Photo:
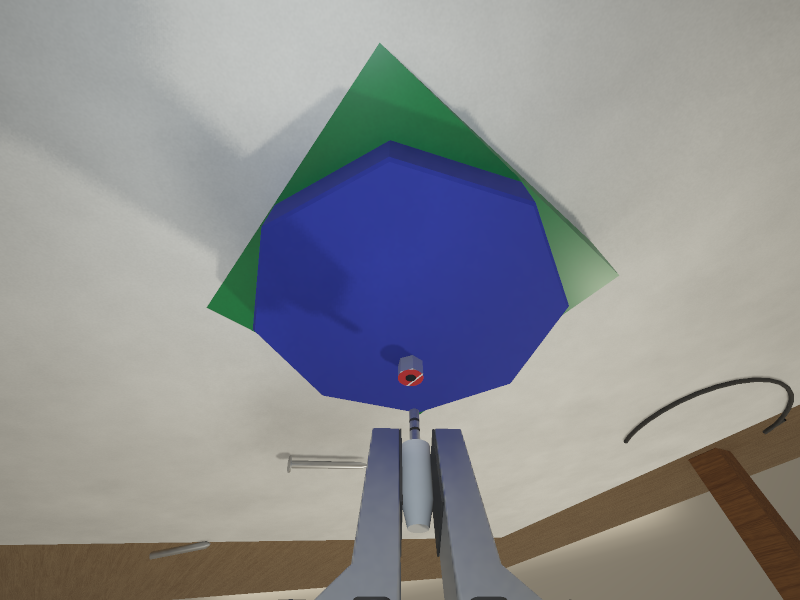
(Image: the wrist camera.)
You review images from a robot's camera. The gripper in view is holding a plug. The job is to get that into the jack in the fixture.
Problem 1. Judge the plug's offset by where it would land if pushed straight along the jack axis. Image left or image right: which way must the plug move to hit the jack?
Image left

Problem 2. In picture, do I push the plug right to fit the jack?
No
